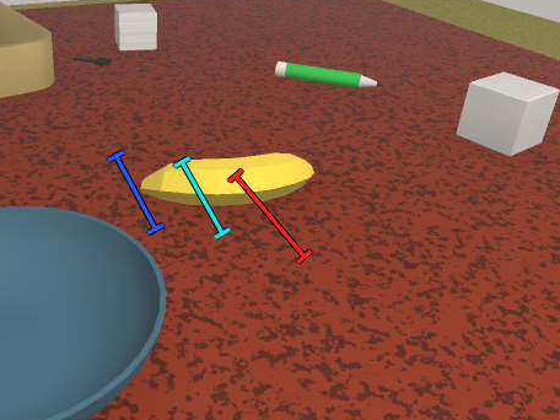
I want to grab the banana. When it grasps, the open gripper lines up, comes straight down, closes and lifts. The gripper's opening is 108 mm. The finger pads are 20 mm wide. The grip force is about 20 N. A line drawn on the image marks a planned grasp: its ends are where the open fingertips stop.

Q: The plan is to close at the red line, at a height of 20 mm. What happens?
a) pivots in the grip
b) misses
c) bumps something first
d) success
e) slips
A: c
